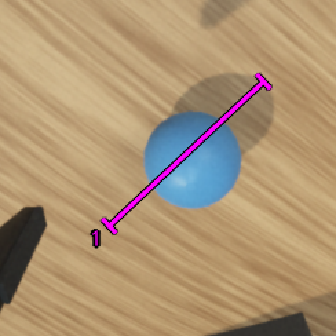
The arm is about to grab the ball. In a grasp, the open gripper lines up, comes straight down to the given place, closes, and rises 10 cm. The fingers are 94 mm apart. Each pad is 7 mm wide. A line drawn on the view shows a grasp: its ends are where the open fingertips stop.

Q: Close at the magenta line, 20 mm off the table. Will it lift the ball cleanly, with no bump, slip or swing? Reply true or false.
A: true
